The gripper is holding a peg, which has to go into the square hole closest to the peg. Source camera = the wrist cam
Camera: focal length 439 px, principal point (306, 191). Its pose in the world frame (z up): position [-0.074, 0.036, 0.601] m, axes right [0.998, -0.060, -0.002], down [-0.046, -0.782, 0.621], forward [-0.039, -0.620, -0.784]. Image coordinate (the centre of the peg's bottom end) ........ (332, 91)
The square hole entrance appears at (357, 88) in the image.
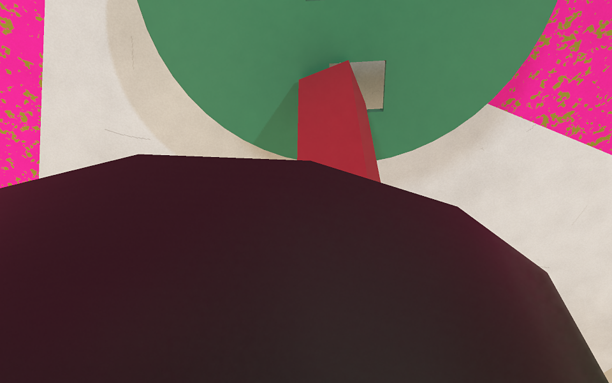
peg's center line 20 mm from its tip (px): (335, 123)
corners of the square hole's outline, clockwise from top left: (329, 63), (386, 60), (383, 111), (330, 114)
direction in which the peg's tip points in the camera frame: [0.00, -0.68, 0.74]
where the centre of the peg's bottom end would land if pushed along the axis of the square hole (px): (332, 89)
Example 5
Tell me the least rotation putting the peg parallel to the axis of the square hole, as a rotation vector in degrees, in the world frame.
[-4, 0, 0]
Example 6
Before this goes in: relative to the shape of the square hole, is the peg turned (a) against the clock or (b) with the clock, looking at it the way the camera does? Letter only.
a
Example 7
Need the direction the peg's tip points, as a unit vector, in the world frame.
[0.00, 0.07, -1.00]
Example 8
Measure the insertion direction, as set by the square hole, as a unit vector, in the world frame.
[0.00, 0.00, -1.00]
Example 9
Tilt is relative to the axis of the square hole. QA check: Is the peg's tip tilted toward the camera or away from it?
The tip is tilted 4.2° toward the camera.
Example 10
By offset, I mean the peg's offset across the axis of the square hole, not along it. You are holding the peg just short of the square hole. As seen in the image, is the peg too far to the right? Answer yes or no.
No
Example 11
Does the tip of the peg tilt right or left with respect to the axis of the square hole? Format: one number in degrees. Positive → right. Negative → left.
0.5
